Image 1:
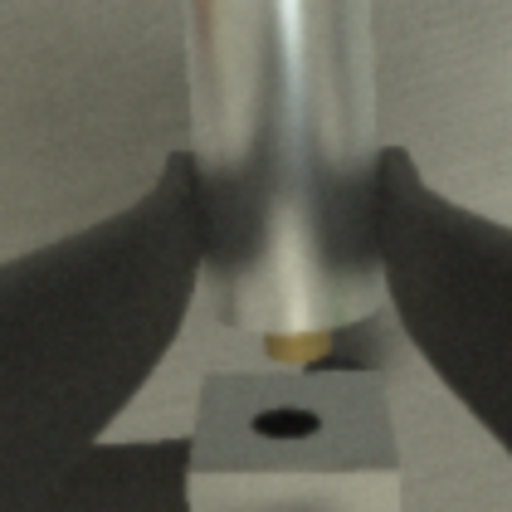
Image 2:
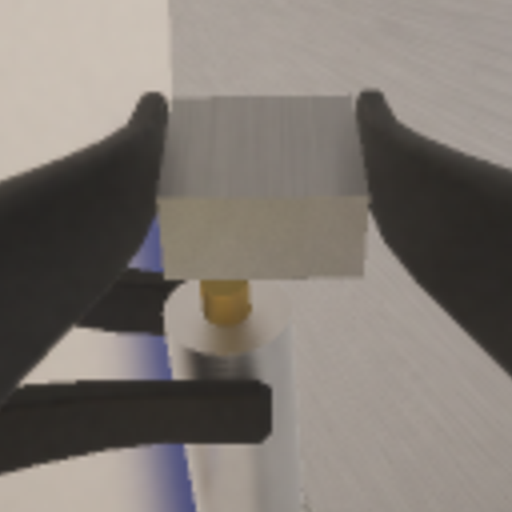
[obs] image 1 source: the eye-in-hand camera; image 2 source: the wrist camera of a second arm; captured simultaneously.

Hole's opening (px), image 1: (286, 423)
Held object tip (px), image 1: (297, 351)
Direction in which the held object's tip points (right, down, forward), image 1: [0.06, 1.00, 0.06]
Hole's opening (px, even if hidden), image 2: (246, 231)
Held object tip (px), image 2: (223, 281)
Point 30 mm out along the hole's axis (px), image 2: (249, 360)
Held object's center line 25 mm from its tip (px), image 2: (235, 383)
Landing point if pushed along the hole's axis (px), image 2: (221, 224)
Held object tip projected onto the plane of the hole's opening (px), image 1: (298, 437)

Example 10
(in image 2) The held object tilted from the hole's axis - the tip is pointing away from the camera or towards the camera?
Away

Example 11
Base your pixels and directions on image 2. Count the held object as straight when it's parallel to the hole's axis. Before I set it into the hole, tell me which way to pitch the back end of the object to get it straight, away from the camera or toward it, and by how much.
Away from the camera by 2.5°

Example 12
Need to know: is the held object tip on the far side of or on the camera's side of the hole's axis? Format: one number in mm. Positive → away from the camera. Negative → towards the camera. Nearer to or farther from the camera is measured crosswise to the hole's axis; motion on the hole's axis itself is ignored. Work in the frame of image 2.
1.7

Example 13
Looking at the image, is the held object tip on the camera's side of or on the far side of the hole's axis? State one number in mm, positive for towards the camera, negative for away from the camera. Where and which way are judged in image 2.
-1.7

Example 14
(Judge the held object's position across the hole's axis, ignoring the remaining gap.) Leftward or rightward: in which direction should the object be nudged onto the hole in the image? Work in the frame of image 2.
Rightward

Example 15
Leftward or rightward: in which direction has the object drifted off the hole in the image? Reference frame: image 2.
Leftward

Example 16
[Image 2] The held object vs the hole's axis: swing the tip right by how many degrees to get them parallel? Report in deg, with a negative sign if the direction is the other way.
2.8

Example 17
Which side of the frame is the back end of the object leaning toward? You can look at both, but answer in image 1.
Left

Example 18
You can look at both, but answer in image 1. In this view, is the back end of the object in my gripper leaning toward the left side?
Yes
